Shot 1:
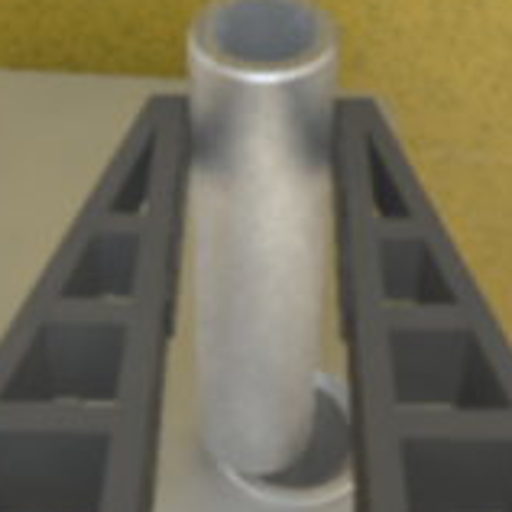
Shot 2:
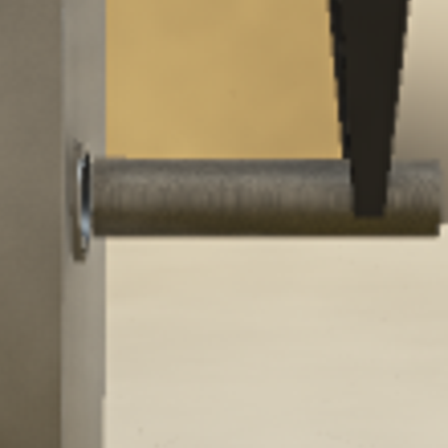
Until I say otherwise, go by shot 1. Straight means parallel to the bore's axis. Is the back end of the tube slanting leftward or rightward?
It slants leftward.

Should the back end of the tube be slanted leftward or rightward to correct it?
It should be slanted rightward.

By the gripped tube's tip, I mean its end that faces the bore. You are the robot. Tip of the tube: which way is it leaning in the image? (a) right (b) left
a

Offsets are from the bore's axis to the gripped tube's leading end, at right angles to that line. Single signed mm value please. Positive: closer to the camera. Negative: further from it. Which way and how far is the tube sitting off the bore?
1

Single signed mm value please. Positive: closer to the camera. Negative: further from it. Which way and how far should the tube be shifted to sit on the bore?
-1

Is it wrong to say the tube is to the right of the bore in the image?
Yes

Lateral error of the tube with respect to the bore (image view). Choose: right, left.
Left

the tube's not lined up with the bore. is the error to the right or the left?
to the left
